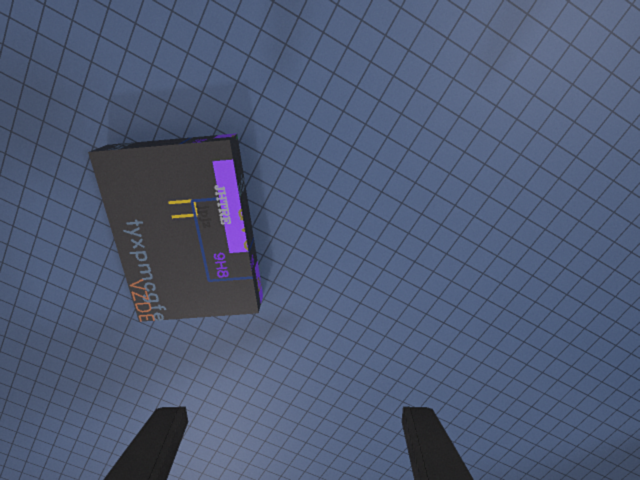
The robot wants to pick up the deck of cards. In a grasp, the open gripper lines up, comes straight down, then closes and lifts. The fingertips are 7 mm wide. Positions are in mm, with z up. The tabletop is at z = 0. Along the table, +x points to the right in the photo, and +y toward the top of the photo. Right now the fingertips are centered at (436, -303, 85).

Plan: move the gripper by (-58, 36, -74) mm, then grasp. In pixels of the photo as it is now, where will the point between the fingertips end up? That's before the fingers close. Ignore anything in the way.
(180, 234)

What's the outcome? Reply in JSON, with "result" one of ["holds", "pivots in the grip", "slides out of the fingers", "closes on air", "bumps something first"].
{"result": "holds"}
